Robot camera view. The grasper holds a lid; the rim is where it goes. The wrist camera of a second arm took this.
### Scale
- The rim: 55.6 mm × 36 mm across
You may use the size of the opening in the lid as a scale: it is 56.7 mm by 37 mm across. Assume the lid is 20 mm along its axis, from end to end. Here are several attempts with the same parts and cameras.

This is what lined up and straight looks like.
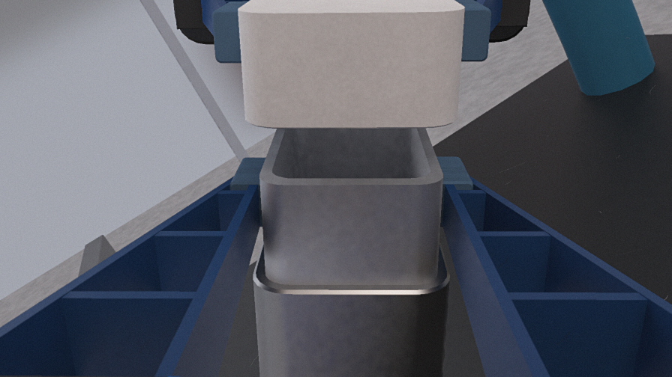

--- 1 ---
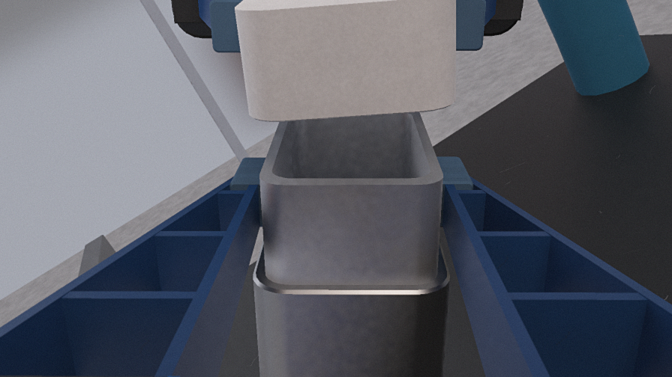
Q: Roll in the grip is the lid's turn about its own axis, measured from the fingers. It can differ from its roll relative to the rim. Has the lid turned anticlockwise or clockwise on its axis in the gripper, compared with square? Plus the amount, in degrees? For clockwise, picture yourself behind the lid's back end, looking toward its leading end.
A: 0°
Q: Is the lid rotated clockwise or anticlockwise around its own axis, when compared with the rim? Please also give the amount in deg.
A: 0°

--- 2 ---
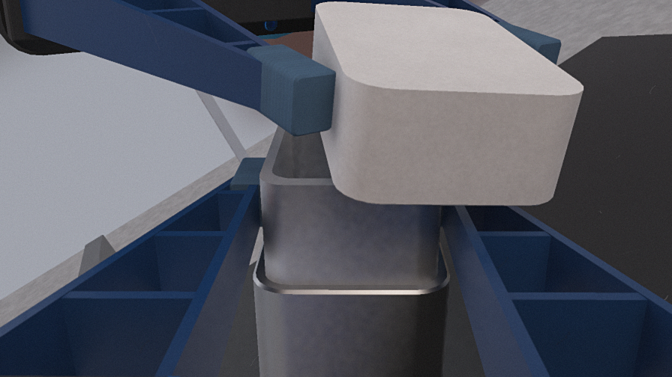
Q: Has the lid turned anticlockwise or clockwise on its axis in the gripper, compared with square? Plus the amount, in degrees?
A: 28° clockwise
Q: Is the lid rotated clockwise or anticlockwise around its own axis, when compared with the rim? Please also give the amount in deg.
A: 9° anticlockwise

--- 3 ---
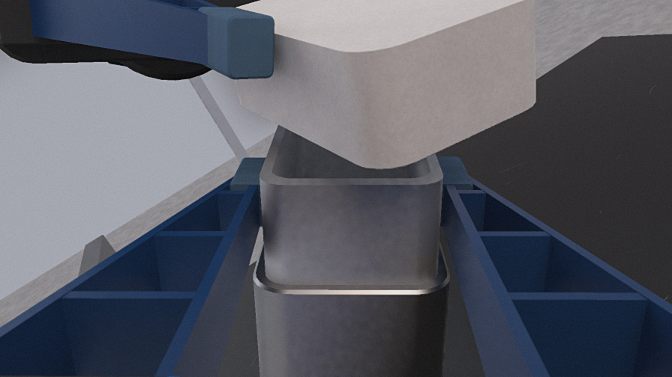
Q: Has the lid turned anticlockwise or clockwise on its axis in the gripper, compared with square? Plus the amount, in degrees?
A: 3° anticlockwise
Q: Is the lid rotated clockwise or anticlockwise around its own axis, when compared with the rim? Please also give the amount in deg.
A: 34° anticlockwise

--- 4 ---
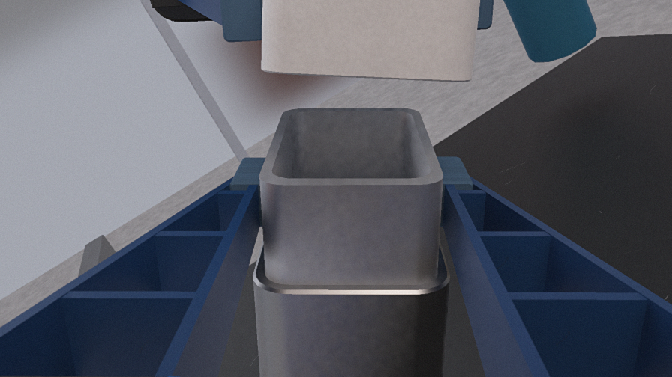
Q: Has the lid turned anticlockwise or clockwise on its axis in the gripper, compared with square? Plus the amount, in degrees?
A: 1° anticlockwise
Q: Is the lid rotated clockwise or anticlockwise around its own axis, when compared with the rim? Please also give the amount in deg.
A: 6° anticlockwise

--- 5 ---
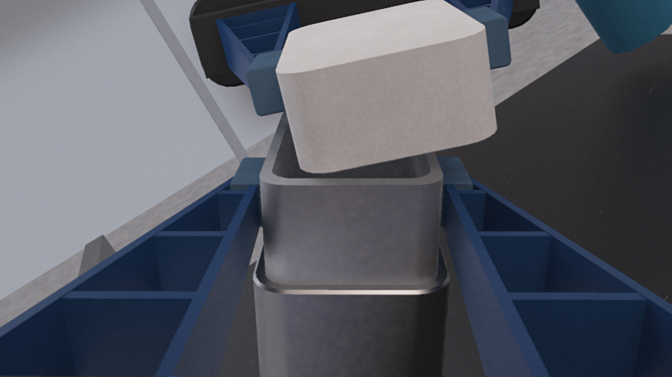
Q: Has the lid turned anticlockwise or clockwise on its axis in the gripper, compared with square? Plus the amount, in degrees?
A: 1° anticlockwise
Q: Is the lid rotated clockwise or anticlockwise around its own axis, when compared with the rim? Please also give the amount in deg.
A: 2° anticlockwise

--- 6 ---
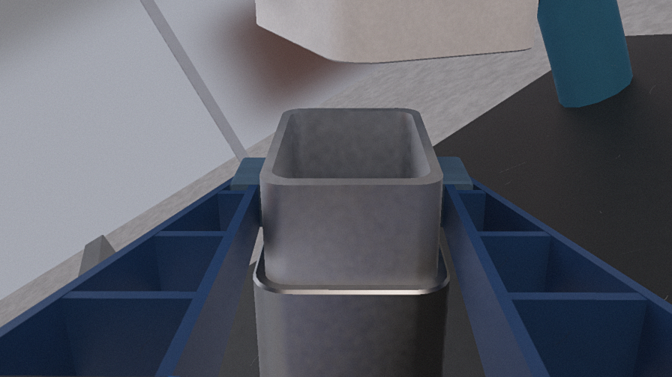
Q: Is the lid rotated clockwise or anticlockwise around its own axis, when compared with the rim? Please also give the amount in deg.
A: 23° anticlockwise

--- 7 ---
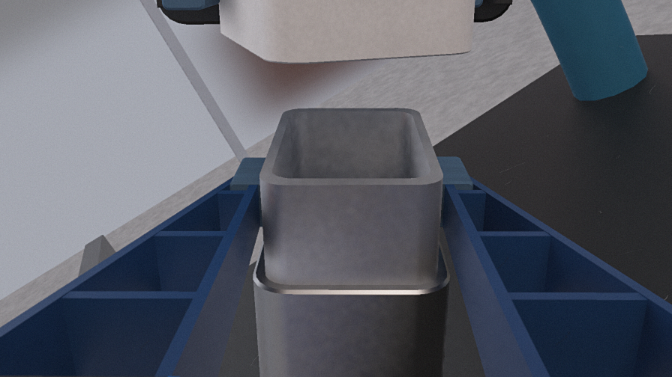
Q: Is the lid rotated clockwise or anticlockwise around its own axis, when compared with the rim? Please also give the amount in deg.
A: 20° anticlockwise
